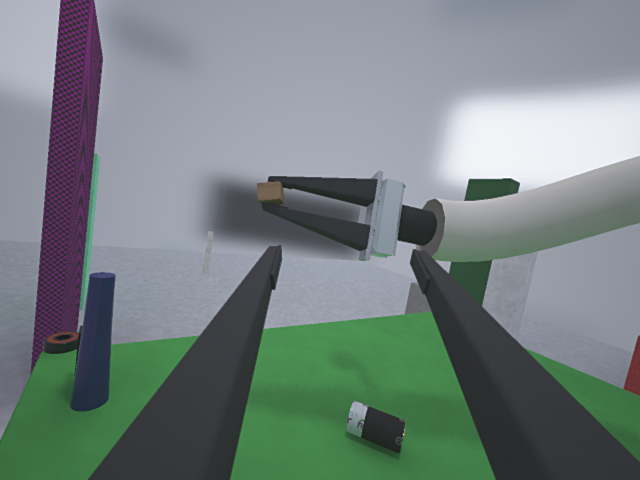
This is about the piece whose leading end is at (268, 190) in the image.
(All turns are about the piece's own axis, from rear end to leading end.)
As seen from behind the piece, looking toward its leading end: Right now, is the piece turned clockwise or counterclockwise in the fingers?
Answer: Clockwise

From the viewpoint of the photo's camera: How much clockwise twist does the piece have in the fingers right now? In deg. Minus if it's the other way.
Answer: -14

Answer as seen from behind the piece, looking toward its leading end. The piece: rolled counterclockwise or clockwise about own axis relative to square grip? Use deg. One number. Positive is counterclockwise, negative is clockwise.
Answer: -14
